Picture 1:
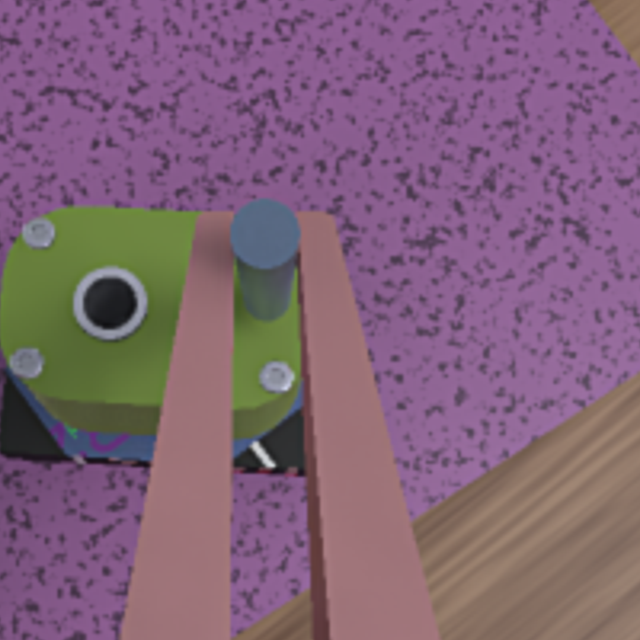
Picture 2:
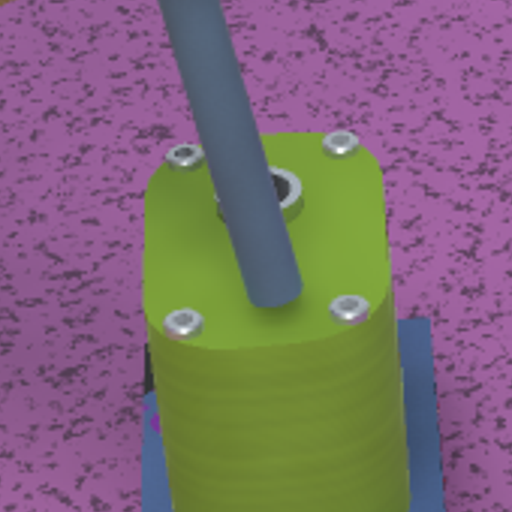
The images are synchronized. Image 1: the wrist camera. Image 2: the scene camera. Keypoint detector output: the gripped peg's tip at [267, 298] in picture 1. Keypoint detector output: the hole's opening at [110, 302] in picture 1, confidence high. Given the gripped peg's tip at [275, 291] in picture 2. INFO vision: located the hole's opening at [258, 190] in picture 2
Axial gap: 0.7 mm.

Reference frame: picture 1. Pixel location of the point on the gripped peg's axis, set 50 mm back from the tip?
[266, 262]

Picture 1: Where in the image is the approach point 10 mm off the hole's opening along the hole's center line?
[104, 288]

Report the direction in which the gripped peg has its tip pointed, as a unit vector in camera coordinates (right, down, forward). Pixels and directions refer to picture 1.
[0.04, 0.12, 0.99]

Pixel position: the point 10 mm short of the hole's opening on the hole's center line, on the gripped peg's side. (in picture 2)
[251, 130]

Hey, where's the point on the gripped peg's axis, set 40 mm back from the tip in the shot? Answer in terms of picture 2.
[200, 40]

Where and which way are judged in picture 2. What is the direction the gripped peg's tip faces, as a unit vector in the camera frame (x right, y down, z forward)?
[0.12, 0.82, 0.57]

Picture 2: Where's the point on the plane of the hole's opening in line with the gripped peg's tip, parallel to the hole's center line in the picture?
[276, 295]

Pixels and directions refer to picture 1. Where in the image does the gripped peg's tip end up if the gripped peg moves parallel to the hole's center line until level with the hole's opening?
[267, 299]

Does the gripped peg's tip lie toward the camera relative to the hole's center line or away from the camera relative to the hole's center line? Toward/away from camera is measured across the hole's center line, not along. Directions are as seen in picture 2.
toward

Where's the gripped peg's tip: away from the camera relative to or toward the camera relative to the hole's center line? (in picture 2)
toward

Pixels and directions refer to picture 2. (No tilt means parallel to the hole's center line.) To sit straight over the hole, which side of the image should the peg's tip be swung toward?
Left

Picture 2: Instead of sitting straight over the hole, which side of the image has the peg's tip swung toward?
Right
